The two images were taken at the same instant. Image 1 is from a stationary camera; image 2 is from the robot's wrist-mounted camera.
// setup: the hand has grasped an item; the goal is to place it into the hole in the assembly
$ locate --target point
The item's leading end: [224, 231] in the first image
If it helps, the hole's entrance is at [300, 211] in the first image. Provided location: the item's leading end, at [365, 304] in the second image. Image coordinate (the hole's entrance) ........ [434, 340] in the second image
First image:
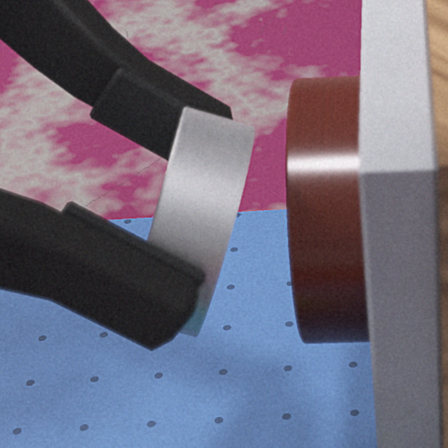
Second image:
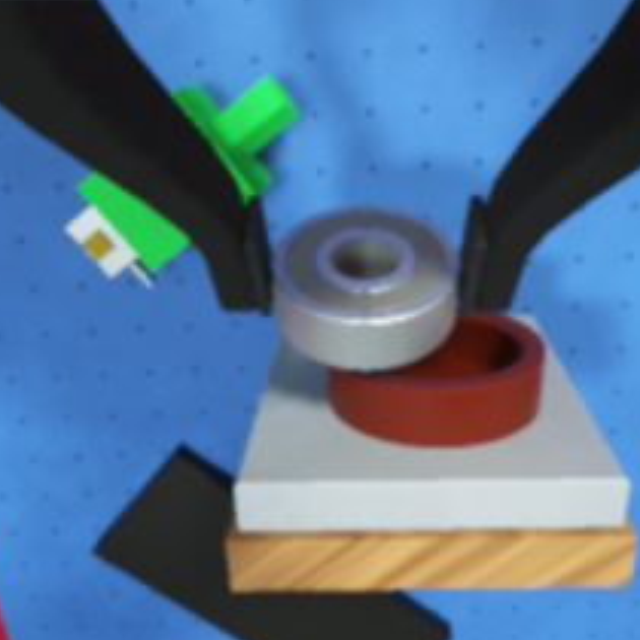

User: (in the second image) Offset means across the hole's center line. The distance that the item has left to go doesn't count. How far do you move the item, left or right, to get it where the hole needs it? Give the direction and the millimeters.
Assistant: 13.9 mm right
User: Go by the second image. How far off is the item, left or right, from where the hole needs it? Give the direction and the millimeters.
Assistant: 13.9 mm left
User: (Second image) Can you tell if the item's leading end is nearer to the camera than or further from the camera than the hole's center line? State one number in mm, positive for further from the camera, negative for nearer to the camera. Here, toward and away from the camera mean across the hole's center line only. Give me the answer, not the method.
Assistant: -7.8
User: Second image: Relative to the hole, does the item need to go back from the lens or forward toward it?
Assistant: Back from the lens, 7.8 mm.
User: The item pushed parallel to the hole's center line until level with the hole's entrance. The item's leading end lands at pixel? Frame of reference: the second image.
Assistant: [366, 355]
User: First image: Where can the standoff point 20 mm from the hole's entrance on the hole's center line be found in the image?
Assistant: [185, 215]
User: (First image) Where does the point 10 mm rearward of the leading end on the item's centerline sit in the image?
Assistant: [163, 214]
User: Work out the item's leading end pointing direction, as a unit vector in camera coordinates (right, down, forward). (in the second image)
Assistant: [0.00, 0.69, 0.72]
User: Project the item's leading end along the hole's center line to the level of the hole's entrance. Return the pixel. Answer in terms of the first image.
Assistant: [291, 228]
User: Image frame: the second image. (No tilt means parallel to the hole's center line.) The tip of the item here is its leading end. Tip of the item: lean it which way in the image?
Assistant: Right
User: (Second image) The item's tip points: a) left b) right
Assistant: a
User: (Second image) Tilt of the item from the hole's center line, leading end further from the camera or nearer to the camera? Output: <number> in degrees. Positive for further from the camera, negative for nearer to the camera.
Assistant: +21
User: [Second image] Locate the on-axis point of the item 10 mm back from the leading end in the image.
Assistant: [365, 263]
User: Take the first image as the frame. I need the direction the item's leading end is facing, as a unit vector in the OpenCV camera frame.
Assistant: [0.95, 0.27, 0.14]
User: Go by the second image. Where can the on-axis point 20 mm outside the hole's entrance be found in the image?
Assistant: [437, 247]
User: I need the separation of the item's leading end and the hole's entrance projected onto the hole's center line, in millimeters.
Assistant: 10.7 mm
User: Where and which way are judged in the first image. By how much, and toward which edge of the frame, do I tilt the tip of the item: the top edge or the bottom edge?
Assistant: 17° toward the top edge
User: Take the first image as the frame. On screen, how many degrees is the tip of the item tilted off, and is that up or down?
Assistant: 17°, down
